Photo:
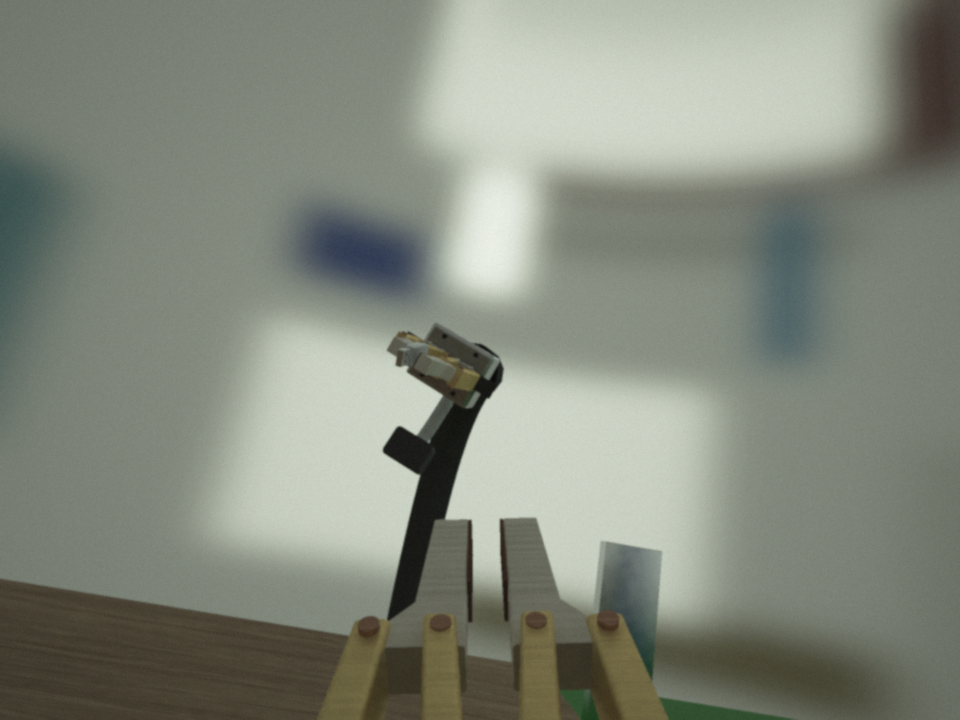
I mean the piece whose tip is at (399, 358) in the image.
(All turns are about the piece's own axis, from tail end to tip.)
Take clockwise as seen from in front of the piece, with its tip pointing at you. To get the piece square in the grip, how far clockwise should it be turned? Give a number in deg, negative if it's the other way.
17
